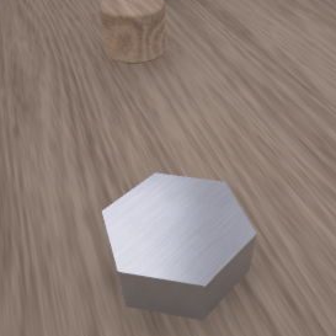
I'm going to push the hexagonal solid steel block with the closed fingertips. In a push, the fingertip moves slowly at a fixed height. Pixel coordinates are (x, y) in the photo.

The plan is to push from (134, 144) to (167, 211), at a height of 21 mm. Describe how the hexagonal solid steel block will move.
It slides along with almost no turn.
